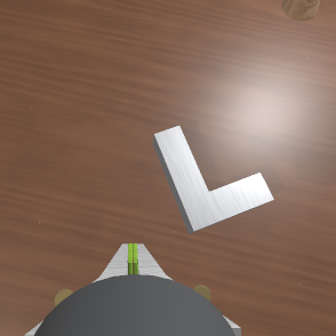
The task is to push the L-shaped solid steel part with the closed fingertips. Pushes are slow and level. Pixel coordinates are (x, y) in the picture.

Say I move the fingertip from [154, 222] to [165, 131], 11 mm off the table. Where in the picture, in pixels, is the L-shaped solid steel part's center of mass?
[202, 185]

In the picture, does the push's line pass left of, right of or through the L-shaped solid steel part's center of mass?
Left of it

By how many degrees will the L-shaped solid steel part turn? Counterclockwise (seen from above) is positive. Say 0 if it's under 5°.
-16
